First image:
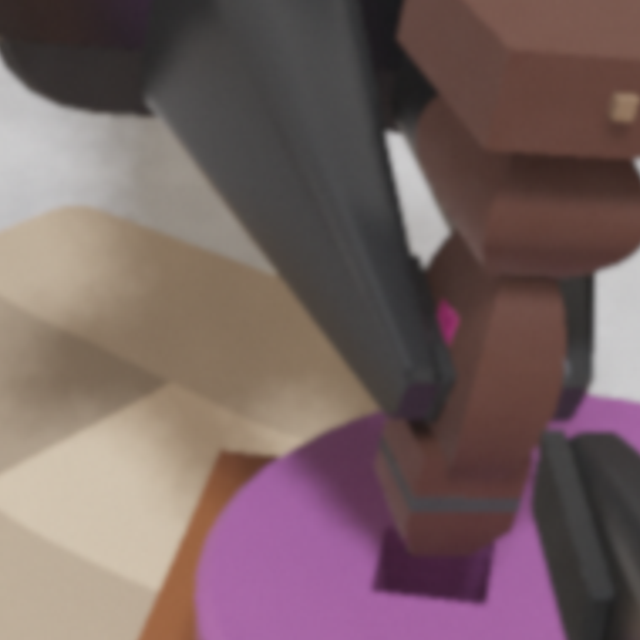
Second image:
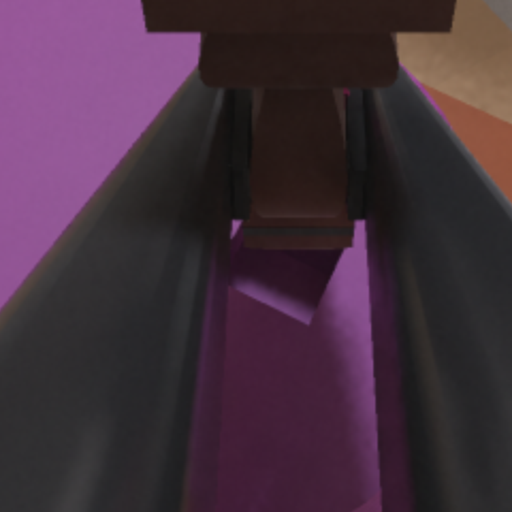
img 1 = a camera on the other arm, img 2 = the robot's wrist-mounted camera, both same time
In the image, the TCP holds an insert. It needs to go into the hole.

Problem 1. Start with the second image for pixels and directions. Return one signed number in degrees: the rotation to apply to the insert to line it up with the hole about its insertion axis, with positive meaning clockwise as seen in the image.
24
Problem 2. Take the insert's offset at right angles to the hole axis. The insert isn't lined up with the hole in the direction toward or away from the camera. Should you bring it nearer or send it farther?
Nearer
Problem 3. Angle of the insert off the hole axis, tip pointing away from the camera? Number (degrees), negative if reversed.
0
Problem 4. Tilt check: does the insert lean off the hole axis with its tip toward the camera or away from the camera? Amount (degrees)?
0°
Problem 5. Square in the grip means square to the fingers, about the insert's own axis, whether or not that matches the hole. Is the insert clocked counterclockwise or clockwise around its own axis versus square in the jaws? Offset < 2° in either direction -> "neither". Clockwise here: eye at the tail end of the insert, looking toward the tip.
neither
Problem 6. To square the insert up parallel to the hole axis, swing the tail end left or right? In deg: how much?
right, 10°
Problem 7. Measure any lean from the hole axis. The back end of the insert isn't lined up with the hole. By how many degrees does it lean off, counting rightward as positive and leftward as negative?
-10°
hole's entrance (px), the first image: (434, 564)
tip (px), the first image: (431, 535)
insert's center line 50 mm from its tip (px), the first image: (533, 159)
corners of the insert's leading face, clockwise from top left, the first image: (393, 517), (451, 517), (471, 555), (410, 555)
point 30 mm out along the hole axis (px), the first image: (447, 356)
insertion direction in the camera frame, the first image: [0.02, 0.84, 0.54]
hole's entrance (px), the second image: (282, 256)
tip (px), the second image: (298, 223)
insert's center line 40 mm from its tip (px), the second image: (298, 26)
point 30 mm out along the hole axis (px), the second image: (320, 142)
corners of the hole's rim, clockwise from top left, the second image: (257, 193), (349, 237), (308, 324), (211, 276)
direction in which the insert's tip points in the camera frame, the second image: [0.00, 0.61, 0.79]
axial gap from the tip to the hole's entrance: 6.1 mm
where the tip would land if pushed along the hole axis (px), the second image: (291, 243)
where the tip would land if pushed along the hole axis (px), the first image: (429, 575)
